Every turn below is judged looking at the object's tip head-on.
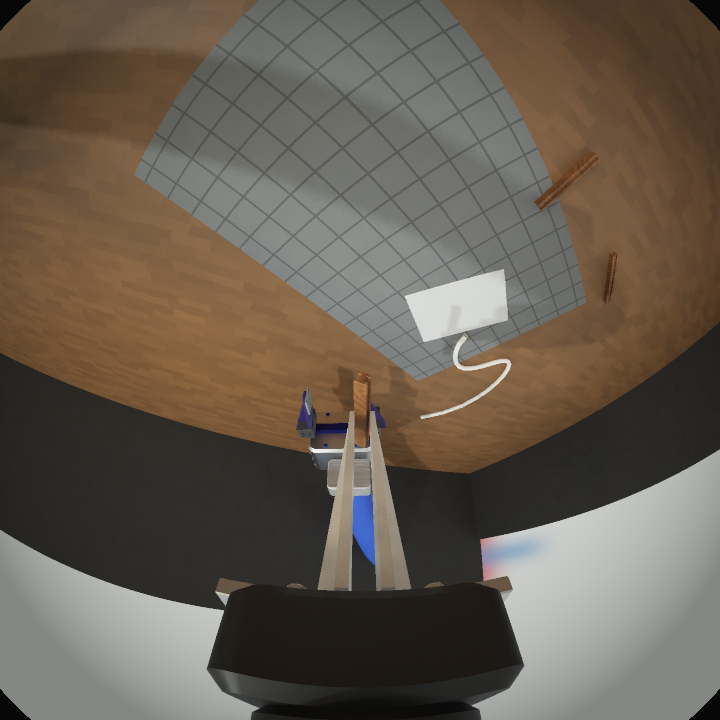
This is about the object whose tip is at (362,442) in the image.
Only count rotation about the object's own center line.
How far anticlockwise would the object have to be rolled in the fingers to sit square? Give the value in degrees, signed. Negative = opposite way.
-24

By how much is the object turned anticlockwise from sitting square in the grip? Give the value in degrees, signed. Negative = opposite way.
24
